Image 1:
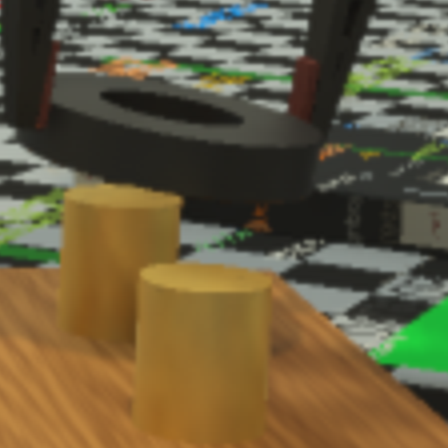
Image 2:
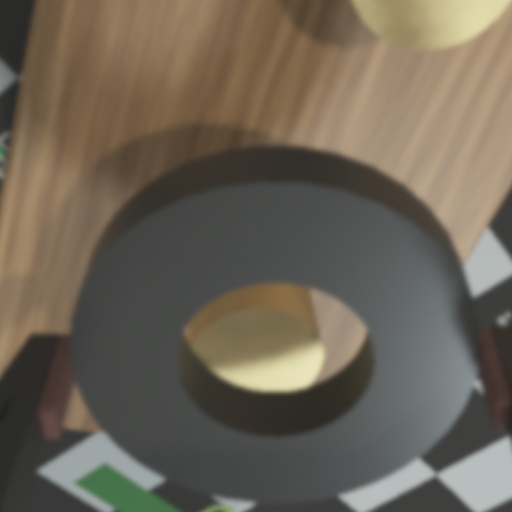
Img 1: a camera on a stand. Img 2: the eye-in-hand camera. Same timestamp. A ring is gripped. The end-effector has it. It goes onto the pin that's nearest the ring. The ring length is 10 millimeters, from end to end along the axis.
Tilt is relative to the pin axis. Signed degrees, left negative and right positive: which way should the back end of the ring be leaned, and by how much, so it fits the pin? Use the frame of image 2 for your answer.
+5°
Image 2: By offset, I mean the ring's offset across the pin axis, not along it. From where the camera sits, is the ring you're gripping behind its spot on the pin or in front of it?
In front
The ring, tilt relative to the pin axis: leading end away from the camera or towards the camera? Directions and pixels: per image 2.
Away
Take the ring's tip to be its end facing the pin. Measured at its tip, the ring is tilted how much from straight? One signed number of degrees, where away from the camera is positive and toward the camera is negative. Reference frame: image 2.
+5°
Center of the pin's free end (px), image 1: (122, 196)
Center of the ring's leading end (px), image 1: (162, 162)
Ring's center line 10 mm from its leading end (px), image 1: (172, 108)
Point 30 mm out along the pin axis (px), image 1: (130, 34)
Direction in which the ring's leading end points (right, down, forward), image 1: [-0.17, 0.98, 0.06]
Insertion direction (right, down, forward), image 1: [-0.05, 1.00, 0.04]
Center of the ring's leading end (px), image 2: (275, 320)
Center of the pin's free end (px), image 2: (256, 359)
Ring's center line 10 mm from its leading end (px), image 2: (275, 365)
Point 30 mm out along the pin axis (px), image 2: (276, 510)
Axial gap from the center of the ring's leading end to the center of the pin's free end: 9.3 mm
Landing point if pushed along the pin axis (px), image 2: (269, 280)
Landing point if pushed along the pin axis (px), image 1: (159, 214)
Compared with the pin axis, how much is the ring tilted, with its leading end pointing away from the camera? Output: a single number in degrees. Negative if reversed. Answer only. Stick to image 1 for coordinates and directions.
0
